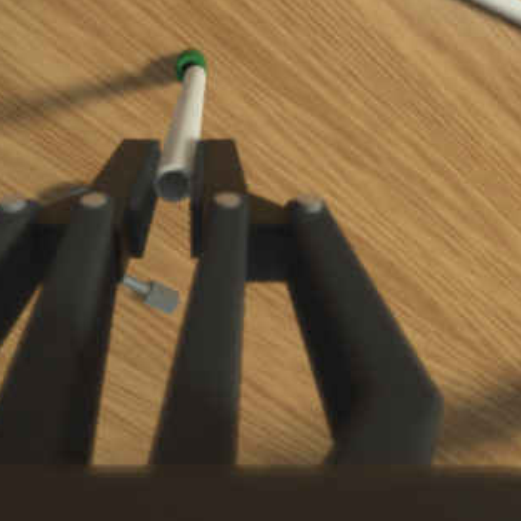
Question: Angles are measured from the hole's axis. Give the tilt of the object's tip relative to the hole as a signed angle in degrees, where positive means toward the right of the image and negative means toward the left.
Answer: +3°

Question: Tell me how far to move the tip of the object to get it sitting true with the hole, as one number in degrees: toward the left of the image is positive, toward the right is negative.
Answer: 3°

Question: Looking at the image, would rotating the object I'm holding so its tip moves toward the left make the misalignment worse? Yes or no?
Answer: No

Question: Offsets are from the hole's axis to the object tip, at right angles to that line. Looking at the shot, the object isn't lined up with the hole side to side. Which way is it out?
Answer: Right

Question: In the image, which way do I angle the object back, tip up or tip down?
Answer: Tip up

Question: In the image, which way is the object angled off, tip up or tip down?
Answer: Tip down
